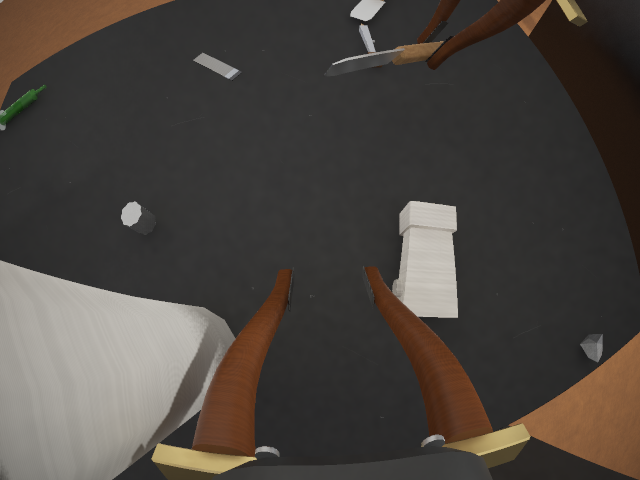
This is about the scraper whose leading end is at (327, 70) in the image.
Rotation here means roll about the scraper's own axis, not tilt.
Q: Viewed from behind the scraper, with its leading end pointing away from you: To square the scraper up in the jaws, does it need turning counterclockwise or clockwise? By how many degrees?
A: 9° clockwise
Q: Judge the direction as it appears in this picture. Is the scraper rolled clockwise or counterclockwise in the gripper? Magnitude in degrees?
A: 9° clockwise
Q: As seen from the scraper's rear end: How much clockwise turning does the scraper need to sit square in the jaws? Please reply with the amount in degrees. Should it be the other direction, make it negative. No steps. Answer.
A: 9
